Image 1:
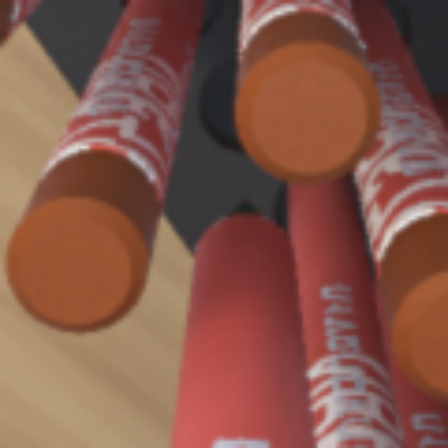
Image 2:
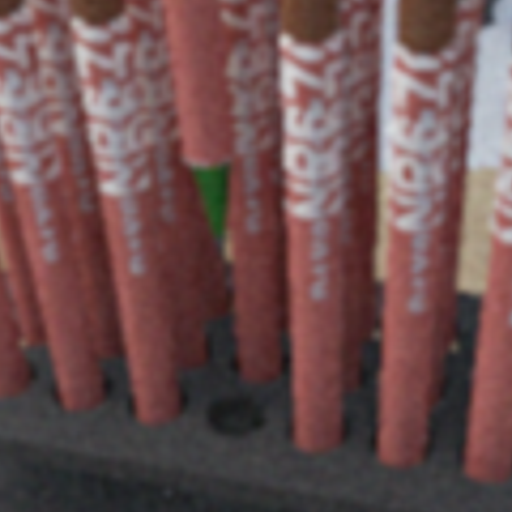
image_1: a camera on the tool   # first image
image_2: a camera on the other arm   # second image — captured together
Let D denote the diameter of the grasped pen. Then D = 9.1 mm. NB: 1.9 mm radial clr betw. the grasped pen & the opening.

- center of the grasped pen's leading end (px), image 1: (245, 202)
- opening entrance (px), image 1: (248, 106)
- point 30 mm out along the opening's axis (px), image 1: (245, 173)
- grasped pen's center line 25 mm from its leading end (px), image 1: (244, 275)
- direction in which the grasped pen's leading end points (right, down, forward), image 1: [0.01, -0.11, 0.99]
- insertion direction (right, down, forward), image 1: [0.02, -0.18, 0.98]
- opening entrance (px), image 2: (237, 415)
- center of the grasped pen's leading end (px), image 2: (223, 257)
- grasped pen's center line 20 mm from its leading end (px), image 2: (211, 160)
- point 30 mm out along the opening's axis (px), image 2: (227, 303)
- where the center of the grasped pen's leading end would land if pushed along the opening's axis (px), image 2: (237, 414)
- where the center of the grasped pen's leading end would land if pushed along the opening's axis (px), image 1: (248, 105)
